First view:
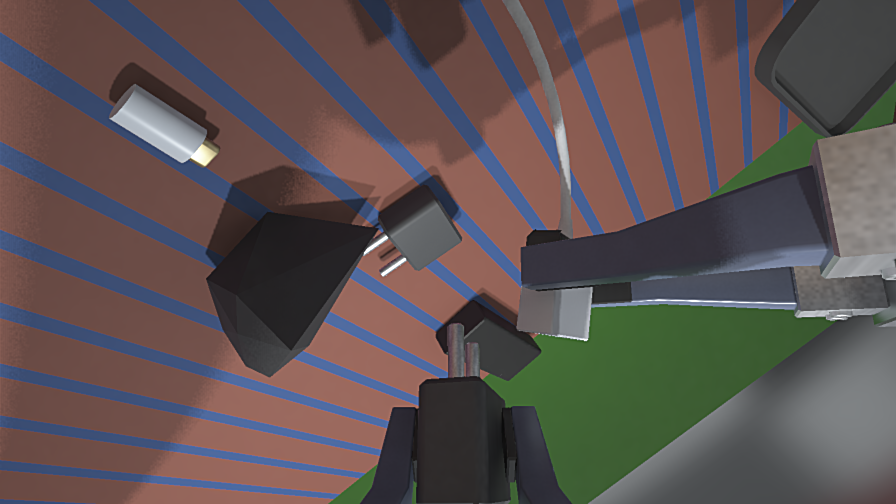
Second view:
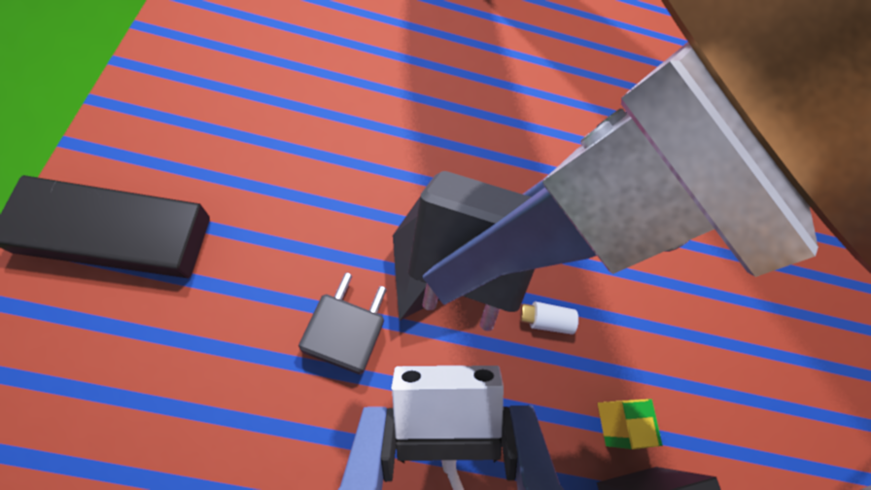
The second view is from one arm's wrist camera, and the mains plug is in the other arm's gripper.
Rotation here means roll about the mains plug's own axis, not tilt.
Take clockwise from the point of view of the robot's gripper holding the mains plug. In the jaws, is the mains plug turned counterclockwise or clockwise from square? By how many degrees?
counterclockwise, 14°

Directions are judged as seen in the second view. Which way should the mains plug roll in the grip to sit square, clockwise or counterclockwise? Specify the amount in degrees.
clockwise, 14°

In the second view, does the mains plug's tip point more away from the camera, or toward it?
away

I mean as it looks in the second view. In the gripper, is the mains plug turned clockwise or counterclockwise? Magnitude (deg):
counterclockwise, 14°
